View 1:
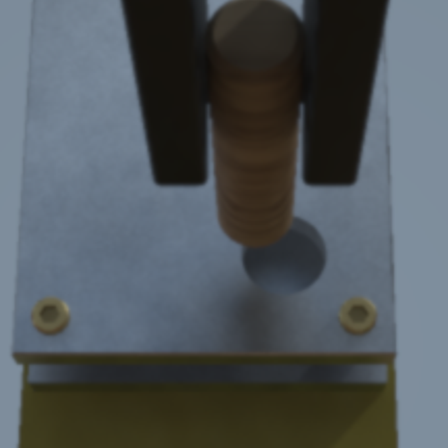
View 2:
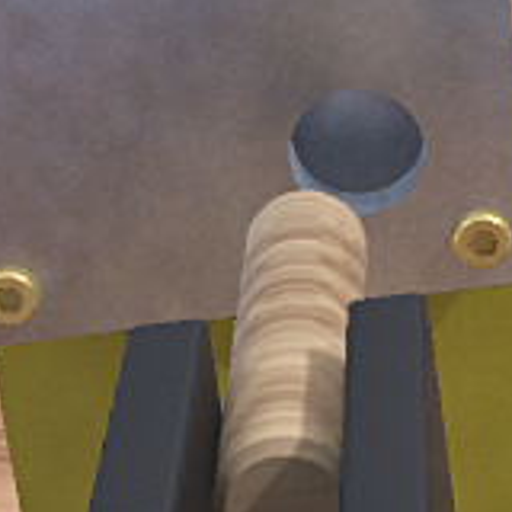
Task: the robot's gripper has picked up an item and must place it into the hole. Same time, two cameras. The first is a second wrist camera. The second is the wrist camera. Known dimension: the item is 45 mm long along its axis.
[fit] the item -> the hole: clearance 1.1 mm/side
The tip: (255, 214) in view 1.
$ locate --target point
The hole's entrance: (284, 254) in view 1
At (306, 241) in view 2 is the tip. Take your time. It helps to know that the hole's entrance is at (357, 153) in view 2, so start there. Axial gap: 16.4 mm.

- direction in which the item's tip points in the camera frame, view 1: [0.00, 0.30, 0.95]
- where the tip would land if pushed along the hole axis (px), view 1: (255, 260)
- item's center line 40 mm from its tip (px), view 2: (288, 476)
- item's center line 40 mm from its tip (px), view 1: (255, 57)
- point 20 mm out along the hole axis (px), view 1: (287, 197)
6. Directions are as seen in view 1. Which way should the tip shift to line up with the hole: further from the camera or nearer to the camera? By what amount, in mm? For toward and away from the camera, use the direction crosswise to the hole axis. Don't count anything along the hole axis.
further, 1.0 mm
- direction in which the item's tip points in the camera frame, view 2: [-0.06, -0.30, 0.95]
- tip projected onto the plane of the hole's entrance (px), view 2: (312, 167)
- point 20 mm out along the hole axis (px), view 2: (354, 243)
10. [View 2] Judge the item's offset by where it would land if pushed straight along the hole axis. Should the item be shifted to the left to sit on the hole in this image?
No
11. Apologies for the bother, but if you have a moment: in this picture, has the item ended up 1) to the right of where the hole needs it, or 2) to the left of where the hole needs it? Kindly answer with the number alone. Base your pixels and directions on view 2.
2
